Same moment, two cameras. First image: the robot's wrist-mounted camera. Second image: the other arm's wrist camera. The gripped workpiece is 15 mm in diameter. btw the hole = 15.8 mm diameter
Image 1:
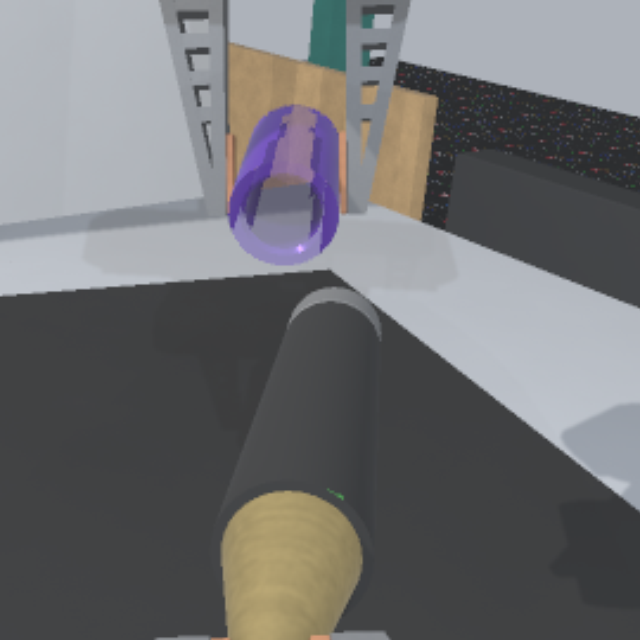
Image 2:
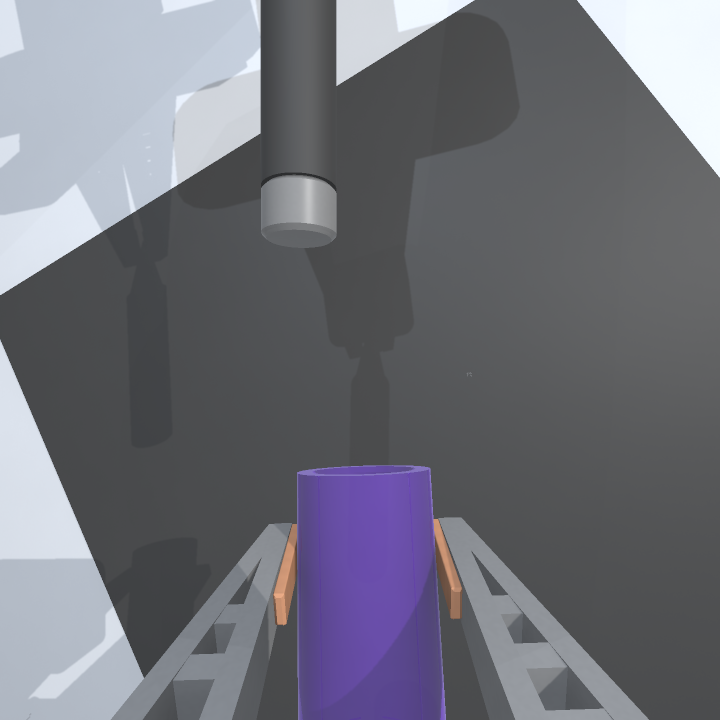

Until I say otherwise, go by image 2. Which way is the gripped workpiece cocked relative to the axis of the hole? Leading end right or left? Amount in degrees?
1° left

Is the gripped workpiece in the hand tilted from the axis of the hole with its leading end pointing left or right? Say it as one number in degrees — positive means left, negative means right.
1

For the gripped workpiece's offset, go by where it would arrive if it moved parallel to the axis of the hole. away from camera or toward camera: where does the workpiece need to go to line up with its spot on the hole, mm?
toward camera, 4 mm

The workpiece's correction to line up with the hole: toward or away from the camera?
Toward
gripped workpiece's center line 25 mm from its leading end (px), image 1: (325, 380)

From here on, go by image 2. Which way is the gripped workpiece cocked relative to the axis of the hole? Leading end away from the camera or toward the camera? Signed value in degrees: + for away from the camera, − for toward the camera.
11
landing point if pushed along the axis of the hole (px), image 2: (300, 470)
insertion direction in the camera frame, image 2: [0.03, 0.98, -0.19]
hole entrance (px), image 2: (363, 469)
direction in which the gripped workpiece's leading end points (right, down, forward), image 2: [0.00, 1.00, 0.01]
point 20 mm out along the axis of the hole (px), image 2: (359, 356)
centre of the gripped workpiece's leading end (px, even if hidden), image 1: (335, 330)
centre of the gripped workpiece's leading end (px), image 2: (299, 239)
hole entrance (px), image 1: (283, 214)
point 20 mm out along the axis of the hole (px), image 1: (276, 252)
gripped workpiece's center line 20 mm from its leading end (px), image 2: (299, 139)
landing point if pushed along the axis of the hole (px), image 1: (338, 229)
